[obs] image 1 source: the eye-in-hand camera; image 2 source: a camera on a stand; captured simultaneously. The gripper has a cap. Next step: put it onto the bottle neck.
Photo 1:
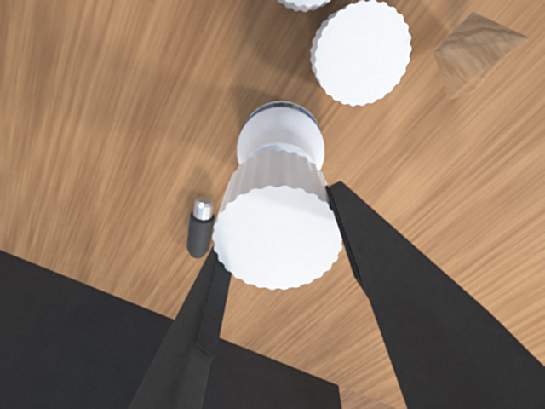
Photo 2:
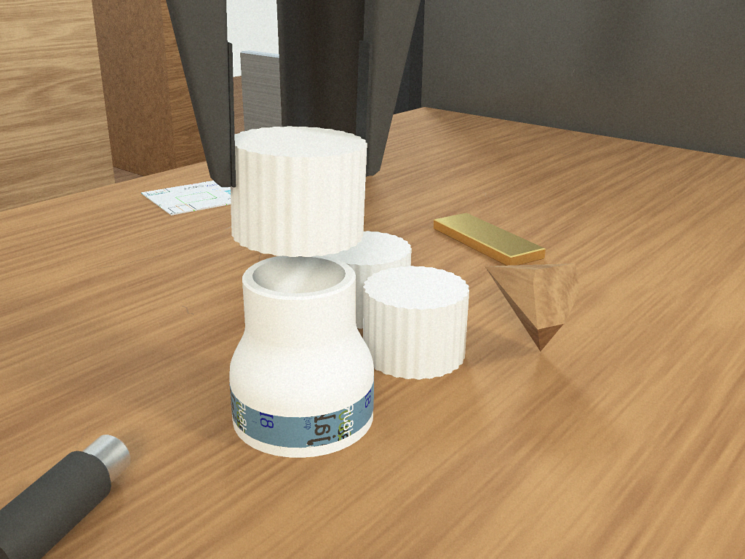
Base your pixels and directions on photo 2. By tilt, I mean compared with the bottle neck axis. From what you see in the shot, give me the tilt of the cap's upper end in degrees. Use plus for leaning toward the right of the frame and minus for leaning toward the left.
2°
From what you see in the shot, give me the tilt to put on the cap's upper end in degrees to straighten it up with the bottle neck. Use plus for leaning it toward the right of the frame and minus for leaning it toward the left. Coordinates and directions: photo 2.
-2°
